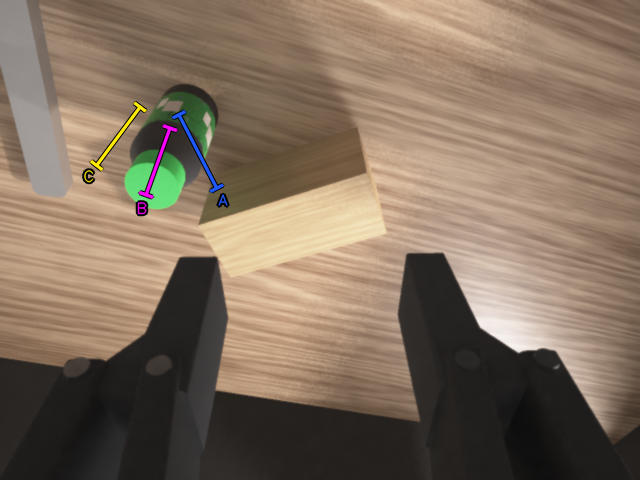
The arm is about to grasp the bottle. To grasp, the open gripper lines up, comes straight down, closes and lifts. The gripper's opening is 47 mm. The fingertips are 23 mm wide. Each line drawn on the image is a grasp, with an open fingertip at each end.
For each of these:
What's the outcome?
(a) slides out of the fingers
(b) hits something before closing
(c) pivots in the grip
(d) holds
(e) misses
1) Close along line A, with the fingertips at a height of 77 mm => a
